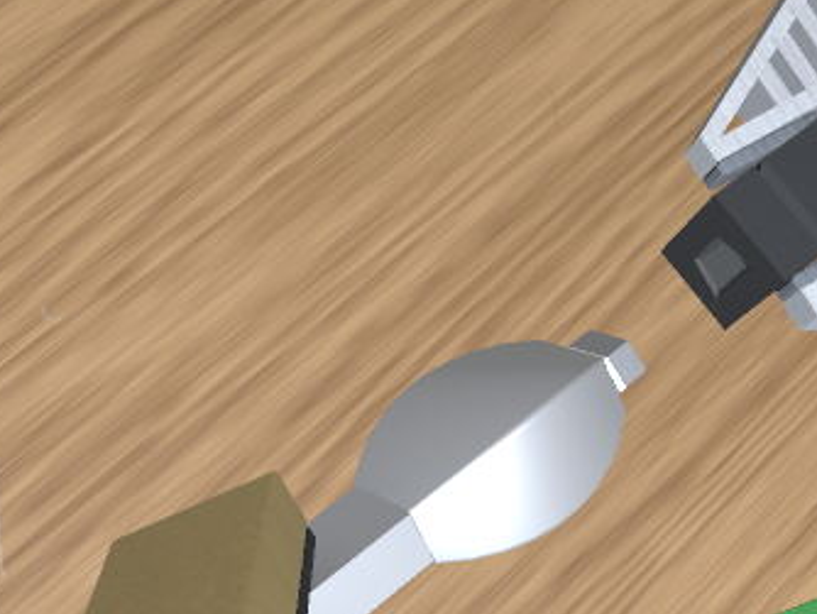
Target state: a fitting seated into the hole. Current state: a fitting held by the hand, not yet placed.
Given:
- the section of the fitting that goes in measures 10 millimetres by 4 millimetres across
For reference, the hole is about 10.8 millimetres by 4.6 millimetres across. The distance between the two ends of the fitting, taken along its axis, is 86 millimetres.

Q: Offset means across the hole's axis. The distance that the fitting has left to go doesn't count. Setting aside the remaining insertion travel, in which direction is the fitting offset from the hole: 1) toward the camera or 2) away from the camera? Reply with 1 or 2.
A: 1
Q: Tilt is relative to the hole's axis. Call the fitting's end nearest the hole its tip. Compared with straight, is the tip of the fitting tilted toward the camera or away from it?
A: The tip is tilted 3° away from the camera.
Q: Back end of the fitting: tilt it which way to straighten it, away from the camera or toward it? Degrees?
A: Away from the camera, 3°
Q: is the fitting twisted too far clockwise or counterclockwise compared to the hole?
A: clockwise
